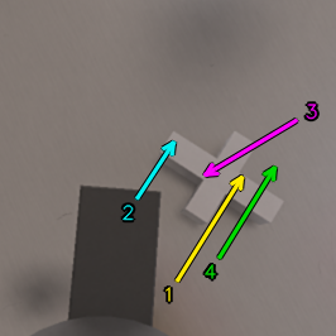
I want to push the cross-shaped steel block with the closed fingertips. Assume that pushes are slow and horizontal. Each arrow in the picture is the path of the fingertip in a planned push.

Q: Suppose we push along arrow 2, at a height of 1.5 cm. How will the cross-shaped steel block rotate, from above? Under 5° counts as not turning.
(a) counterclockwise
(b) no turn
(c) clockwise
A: c
